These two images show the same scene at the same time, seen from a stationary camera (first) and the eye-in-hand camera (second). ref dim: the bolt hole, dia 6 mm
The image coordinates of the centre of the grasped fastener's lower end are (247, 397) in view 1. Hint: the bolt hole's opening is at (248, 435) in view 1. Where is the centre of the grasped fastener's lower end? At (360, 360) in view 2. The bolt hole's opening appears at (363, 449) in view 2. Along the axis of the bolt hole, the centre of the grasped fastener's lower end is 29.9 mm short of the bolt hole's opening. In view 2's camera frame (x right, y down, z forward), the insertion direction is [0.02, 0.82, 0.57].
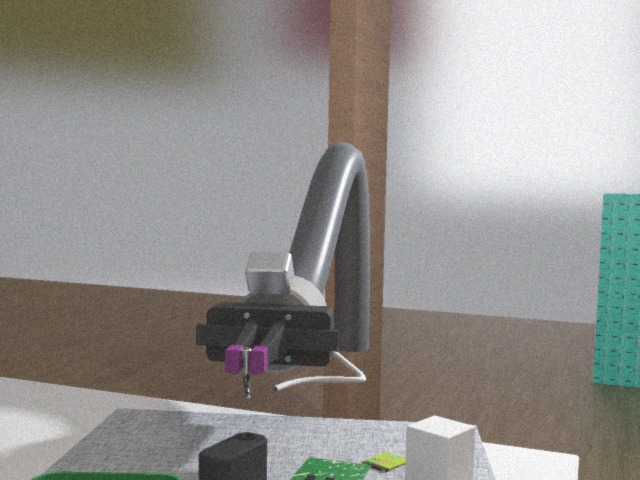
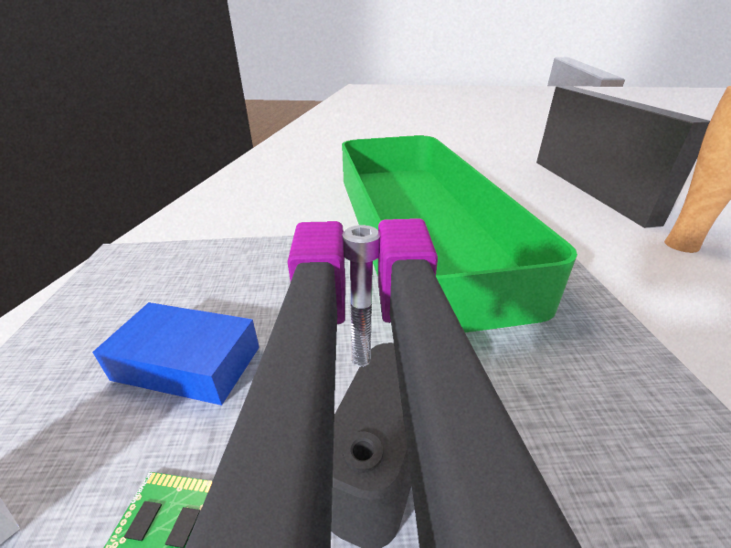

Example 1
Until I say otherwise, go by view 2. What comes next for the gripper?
Tilt the grasped fastener's upper end 3° nearer to the camera, pivoting on its leading end. Shift the grasped fastener 6.1 mm nearer to the camera. Then push it straight in.
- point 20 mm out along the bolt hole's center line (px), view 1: (248, 408)
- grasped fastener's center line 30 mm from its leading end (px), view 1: (246, 356)
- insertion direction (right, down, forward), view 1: [-0.02, 0.99, 0.10]
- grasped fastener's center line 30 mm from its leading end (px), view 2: (361, 254)
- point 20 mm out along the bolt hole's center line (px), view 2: (362, 405)
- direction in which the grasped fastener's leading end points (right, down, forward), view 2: [0.00, 0.85, 0.53]
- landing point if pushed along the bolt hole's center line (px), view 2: (362, 430)
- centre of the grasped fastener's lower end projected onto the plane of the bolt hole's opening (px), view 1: (246, 437)

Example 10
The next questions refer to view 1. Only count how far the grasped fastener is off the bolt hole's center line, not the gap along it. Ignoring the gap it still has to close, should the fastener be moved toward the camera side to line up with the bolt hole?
No

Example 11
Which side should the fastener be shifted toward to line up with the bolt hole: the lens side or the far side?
the far side

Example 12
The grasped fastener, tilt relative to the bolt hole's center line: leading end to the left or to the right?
right

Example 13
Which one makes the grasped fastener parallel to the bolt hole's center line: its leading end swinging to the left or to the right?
left
